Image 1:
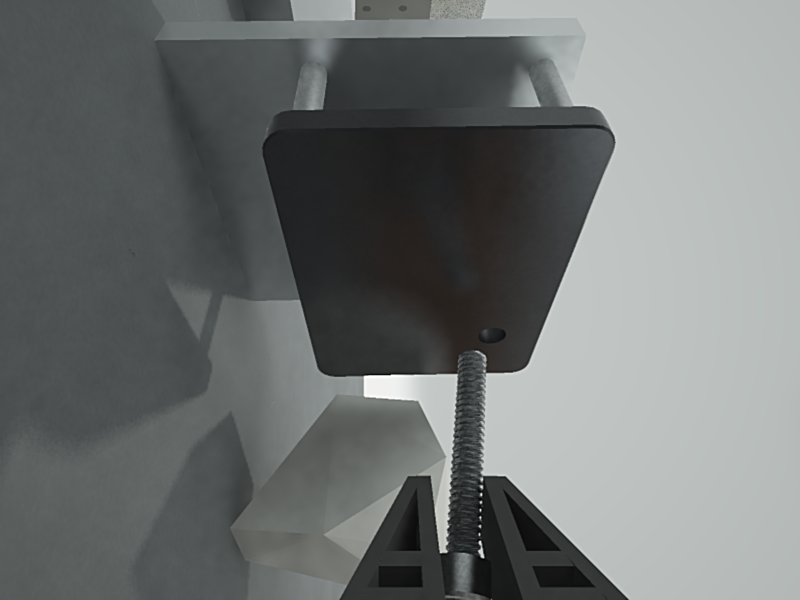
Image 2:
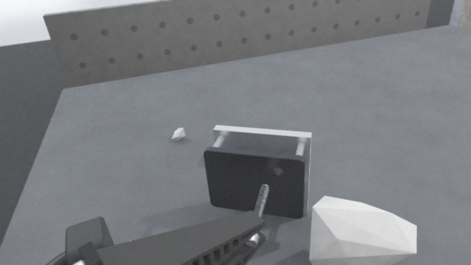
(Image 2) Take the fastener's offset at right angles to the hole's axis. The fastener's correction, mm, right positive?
5 mm

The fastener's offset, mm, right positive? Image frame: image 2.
-5 mm

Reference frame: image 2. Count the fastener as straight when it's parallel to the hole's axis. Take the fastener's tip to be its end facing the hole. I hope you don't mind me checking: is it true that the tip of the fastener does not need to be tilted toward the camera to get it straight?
Yes

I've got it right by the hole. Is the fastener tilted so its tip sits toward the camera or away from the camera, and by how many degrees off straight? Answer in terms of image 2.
Tip toward the camera, 9°

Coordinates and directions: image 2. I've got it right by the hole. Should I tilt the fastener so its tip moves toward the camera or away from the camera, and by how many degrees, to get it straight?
Tip away from the camera, 9°

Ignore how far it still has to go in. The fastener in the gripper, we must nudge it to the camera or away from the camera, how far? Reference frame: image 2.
To the camera, 8 mm.

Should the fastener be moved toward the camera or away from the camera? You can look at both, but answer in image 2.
toward the camera

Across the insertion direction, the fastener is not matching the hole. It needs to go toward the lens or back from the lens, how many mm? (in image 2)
Toward the lens, 8 mm.
